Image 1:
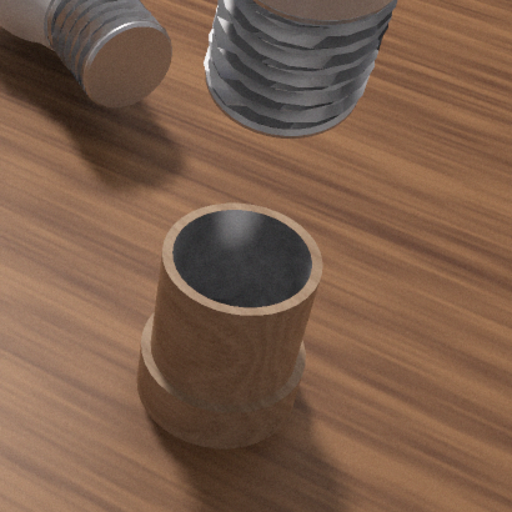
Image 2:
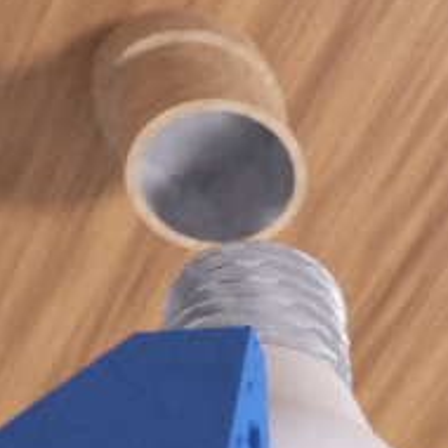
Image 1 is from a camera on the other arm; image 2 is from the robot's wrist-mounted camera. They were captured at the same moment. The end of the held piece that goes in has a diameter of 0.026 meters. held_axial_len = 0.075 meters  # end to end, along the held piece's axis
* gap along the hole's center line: 41 mm
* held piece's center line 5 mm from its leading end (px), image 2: (257, 326)
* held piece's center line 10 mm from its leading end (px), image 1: (294, 35)
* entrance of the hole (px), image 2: (220, 179)
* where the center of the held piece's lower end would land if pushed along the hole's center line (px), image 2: (213, 181)

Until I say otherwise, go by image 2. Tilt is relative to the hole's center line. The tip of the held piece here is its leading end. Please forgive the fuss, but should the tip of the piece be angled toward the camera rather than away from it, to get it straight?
Yes

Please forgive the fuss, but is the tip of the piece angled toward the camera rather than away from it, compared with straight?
No
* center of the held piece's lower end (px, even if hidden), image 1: (281, 80)
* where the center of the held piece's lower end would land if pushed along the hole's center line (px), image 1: (243, 261)
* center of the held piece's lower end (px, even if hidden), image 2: (258, 306)
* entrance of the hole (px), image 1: (241, 256)
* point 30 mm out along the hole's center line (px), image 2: (252, 266)
